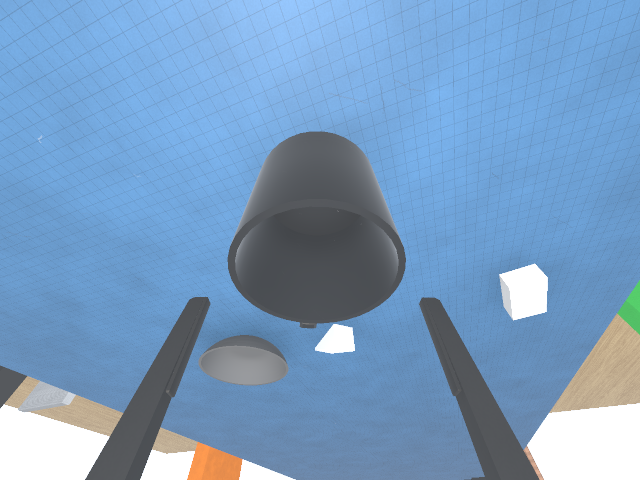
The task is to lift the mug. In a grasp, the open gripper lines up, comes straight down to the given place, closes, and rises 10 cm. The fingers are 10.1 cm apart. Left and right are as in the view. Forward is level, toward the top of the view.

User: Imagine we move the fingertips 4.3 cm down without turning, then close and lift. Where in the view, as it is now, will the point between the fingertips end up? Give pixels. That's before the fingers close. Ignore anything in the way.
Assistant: (316, 242)

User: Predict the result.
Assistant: It's held firmly, and lifts cleanly.
